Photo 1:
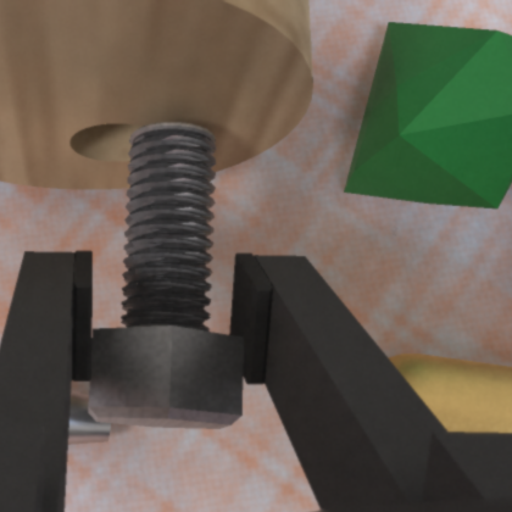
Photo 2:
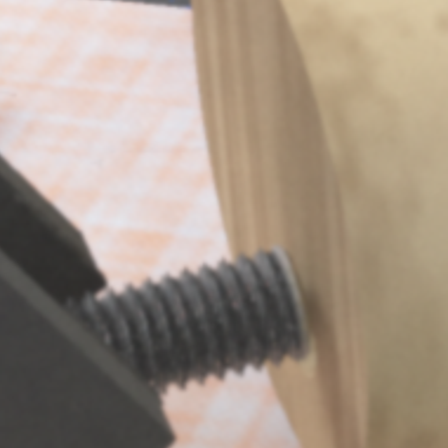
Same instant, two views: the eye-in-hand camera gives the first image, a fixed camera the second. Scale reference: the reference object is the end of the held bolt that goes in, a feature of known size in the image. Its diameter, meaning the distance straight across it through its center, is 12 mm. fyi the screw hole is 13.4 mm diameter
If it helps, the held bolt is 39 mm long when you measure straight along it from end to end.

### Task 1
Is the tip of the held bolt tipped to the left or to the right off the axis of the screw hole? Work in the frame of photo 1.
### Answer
right

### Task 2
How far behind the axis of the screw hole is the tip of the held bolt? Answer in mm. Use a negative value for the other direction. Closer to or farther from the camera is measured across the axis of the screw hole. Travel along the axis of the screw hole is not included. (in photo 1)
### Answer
-6.2

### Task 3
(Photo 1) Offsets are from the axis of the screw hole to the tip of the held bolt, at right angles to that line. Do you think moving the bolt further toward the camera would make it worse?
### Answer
Yes

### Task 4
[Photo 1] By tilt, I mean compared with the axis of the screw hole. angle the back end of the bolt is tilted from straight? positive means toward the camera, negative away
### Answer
-3°

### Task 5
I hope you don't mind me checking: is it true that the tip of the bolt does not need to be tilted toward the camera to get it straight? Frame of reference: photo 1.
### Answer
Yes
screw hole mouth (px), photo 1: (116, 143)
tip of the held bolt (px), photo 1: (172, 137)
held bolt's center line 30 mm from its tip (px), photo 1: (163, 356)
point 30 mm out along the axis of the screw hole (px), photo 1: (114, 348)
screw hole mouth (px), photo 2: (295, 311)
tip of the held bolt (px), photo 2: (294, 301)
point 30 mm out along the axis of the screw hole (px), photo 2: (6, 380)
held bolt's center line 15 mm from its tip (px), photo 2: (146, 338)
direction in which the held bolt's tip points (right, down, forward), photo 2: [0.96, -0.21, 0.18]
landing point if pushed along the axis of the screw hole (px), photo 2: (313, 296)
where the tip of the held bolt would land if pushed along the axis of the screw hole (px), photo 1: (172, 124)

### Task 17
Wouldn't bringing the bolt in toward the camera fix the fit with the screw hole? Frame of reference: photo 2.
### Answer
No

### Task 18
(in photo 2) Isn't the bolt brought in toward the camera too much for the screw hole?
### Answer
Yes
